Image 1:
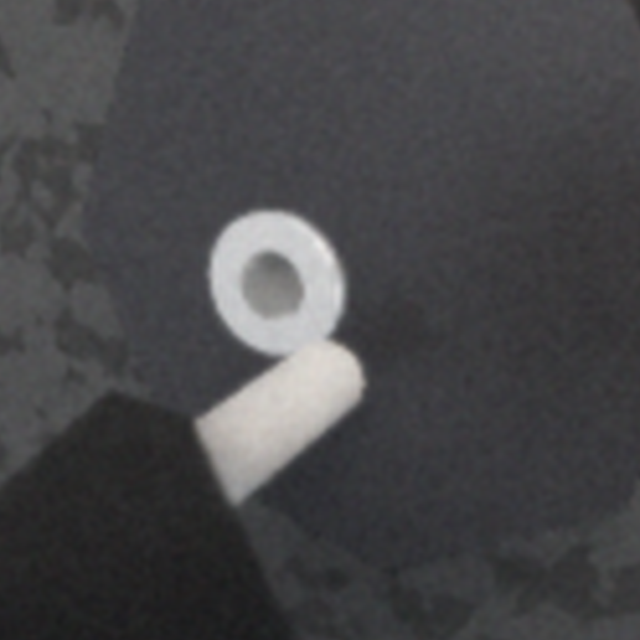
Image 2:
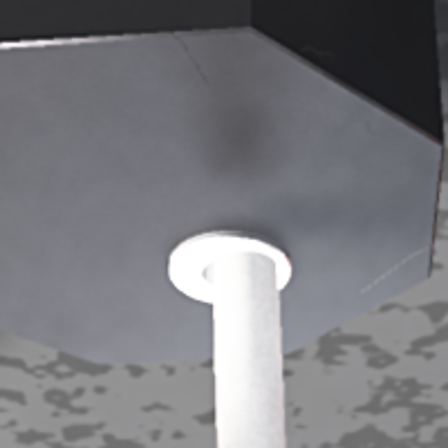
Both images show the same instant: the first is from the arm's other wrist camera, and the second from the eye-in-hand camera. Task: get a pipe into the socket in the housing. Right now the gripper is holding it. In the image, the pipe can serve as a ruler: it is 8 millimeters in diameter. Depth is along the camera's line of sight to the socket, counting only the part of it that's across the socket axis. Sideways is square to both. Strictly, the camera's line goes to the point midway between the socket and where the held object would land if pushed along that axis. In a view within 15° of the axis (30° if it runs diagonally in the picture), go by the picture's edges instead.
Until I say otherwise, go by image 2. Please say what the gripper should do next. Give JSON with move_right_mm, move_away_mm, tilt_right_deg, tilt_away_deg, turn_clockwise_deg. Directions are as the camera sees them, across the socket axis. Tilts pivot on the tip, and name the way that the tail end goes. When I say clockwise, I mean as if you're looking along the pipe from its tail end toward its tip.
{"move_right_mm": -2.1, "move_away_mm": 12.2, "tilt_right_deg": -1, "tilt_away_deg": 1, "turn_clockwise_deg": 0}
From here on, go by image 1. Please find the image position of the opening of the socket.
(271, 286)
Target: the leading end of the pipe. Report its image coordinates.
(327, 377)
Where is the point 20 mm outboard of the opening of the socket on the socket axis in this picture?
(170, 337)
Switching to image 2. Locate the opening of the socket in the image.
(230, 273)
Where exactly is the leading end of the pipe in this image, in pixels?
(246, 267)
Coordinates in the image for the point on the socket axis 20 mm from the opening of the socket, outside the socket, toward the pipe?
(231, 406)
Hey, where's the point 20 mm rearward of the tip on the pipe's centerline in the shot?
(250, 409)
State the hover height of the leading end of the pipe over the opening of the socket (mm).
6.4 mm
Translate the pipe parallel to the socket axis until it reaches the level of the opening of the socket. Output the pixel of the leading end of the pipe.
(245, 223)
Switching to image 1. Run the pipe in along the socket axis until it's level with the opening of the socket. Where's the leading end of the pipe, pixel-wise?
(354, 358)
